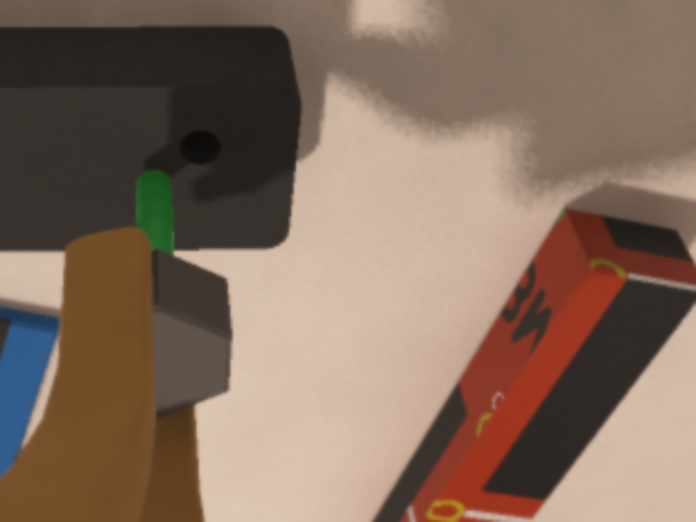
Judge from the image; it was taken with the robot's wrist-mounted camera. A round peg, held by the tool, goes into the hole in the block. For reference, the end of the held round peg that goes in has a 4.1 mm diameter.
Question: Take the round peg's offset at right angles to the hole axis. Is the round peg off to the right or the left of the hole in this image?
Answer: The left
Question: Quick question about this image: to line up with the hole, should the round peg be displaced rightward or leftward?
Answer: It should be displaced rightward.
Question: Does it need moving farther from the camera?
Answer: No.
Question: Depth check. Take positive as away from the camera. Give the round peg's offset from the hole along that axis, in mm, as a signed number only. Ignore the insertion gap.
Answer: +3.2
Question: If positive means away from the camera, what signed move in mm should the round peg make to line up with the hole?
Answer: -3.2 mm
